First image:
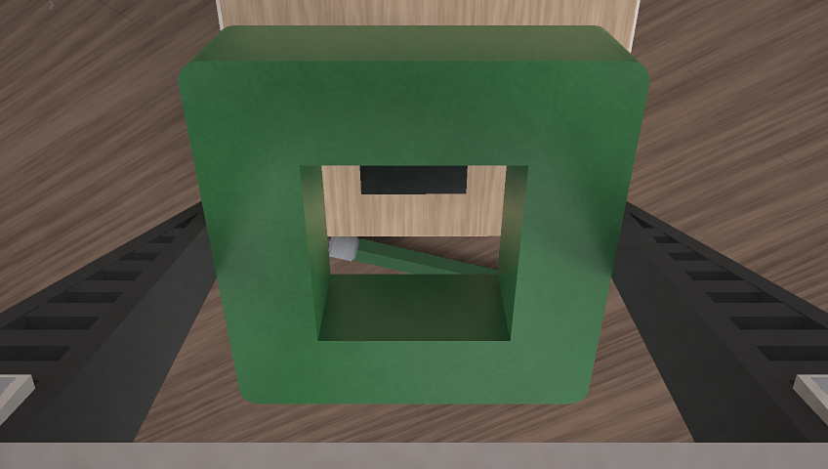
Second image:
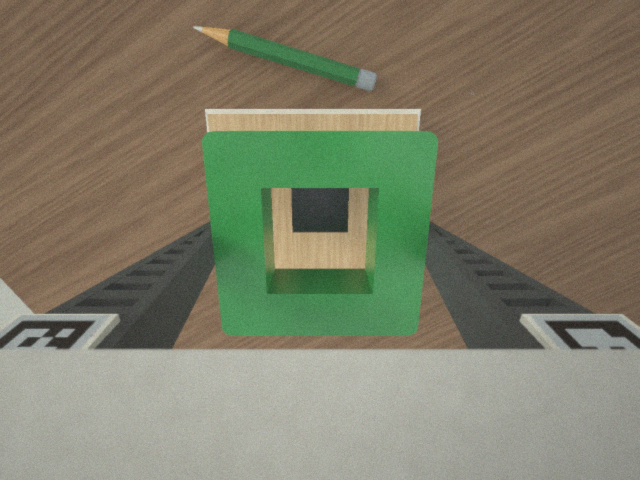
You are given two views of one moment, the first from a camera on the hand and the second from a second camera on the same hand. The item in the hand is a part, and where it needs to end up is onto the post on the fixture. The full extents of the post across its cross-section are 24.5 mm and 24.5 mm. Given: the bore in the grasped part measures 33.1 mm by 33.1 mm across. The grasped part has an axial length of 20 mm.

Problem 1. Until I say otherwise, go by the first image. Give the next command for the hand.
It's lined up and straight, so slide it straight on.

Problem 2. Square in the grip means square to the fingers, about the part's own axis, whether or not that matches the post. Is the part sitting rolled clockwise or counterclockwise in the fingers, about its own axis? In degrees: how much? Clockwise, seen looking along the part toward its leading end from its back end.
0°

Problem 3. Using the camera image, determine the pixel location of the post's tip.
[413, 145]

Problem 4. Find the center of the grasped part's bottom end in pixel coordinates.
[414, 200]

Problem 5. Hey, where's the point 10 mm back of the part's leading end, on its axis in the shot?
[414, 228]

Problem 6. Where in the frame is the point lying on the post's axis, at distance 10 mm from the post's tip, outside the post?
[413, 164]

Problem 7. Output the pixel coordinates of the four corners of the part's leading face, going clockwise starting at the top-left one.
[214, 24], [613, 24], [564, 332], [263, 332]

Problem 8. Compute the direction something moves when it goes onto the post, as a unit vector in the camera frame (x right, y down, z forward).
[0.00, -0.52, 0.85]

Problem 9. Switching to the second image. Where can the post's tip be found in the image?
[320, 205]

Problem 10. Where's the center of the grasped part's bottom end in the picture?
[319, 225]

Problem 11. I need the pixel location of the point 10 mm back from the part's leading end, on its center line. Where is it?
[319, 233]

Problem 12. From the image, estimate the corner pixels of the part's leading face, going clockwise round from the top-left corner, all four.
[221, 130], [418, 130], [402, 305], [237, 305]

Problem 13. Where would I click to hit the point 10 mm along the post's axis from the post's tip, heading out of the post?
[320, 210]

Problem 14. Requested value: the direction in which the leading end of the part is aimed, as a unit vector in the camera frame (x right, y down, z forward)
[0.00, -0.32, 0.95]

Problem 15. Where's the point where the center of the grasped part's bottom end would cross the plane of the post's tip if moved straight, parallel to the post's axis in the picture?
[320, 207]

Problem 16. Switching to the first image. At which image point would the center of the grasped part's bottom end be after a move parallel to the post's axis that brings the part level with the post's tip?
[413, 141]
